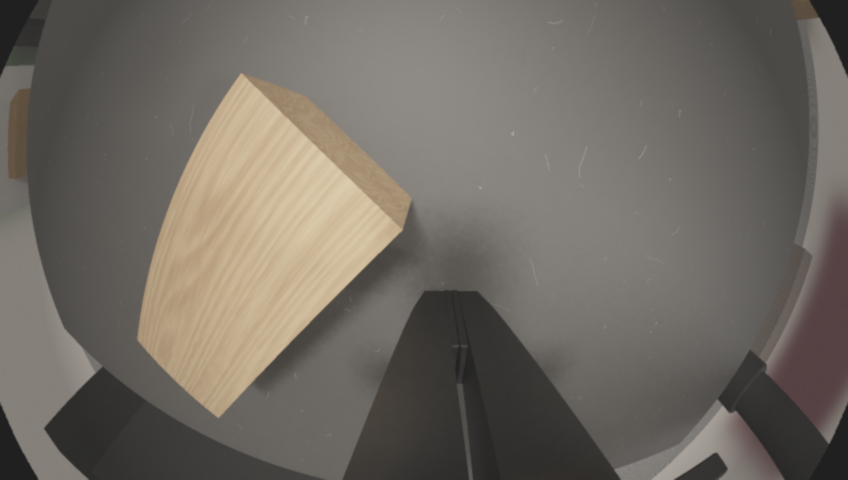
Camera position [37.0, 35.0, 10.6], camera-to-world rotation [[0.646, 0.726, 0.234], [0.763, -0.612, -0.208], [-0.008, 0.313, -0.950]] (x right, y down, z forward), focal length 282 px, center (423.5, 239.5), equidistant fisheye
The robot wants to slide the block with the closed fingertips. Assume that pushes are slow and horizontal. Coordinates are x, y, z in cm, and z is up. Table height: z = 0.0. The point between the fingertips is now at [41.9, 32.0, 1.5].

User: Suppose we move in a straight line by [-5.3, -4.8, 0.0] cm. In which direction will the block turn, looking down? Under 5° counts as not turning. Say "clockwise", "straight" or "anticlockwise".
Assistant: anticlockwise

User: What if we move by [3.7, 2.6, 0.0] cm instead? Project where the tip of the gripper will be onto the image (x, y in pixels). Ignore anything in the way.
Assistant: [550, 326]

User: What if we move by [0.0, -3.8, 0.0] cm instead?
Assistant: [378, 354]

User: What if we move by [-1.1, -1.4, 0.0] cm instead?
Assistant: [402, 307]

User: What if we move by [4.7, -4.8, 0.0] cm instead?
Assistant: [430, 413]
